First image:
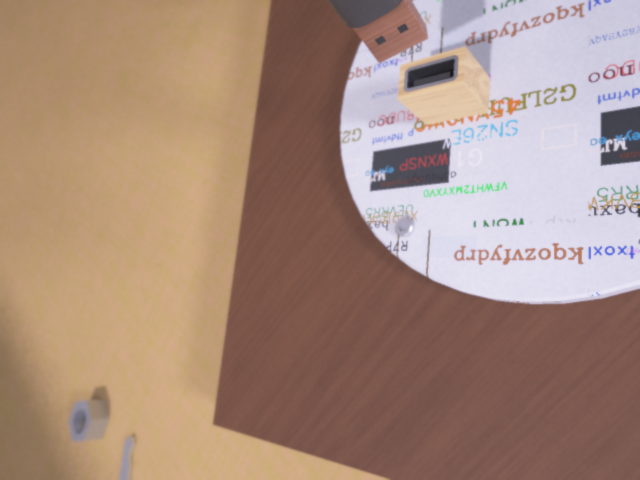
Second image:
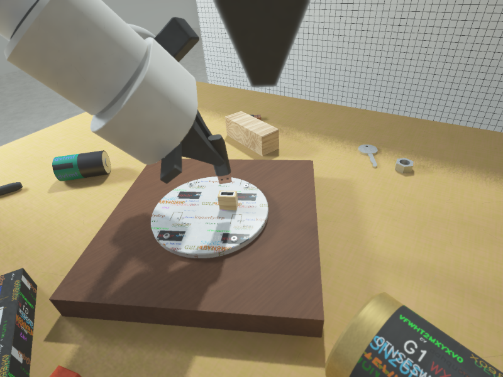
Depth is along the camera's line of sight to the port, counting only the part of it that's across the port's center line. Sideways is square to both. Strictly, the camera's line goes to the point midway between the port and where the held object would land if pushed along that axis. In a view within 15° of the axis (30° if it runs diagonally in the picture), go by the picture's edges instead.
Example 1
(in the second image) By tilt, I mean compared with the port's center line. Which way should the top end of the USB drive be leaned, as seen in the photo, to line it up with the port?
Right
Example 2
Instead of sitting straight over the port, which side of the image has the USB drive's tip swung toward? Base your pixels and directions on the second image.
Right
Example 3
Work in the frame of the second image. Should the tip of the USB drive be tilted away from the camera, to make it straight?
No
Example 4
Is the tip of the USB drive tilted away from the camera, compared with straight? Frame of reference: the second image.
Yes
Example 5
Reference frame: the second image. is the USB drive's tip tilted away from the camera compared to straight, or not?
yes
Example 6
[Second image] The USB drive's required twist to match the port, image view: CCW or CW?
CW
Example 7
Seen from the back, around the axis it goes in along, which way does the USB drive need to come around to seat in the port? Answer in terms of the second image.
Clockwise
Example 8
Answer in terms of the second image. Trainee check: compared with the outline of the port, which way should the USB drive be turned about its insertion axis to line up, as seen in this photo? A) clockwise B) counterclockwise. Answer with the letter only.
A
